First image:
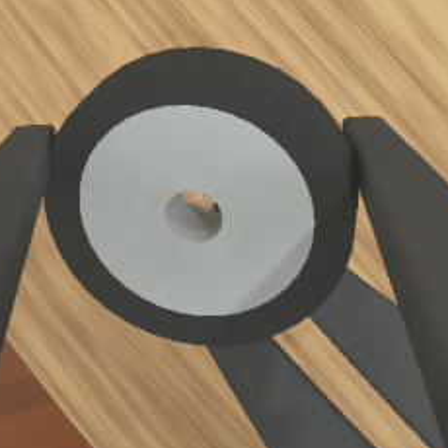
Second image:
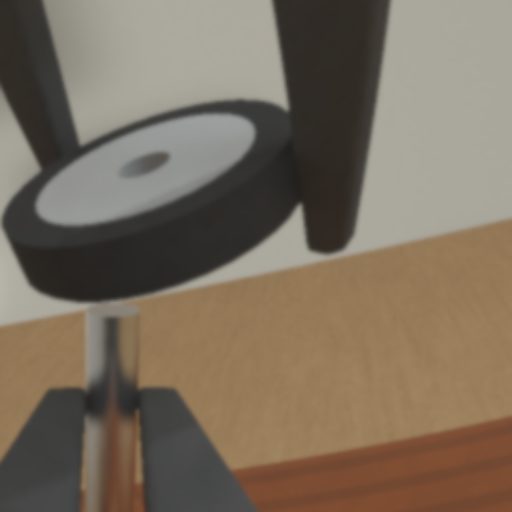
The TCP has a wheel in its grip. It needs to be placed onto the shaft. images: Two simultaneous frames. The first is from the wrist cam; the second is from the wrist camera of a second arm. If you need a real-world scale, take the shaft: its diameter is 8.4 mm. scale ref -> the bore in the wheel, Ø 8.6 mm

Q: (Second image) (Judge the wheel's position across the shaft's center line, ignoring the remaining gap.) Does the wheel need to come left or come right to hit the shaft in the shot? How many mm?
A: Left, 7.6 mm
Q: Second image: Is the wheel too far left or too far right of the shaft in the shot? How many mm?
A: Right, 7.6 mm
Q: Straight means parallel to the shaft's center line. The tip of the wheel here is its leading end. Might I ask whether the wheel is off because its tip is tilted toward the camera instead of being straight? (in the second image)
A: No
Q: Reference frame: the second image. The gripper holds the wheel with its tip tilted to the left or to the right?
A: The tip is tilted to the right.
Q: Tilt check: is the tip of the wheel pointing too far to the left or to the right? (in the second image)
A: right
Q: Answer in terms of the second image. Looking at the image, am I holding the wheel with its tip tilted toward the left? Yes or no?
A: No
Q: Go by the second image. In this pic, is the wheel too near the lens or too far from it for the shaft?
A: Too far
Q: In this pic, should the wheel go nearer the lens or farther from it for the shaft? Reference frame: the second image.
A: Nearer
